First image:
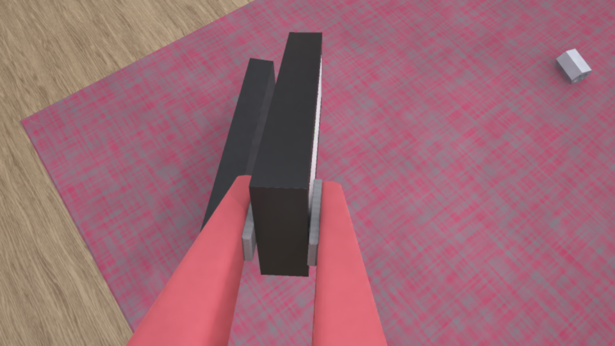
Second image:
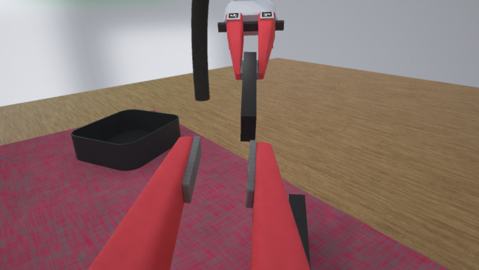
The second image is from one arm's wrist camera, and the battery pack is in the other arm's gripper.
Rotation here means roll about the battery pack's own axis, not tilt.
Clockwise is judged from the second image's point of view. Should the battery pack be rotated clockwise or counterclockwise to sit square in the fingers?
counterclockwise
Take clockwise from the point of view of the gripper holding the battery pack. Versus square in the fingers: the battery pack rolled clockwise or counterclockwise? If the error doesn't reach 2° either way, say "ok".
counterclockwise
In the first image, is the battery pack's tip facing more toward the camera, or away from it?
away
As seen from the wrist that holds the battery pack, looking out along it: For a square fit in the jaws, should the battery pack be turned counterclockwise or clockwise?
clockwise
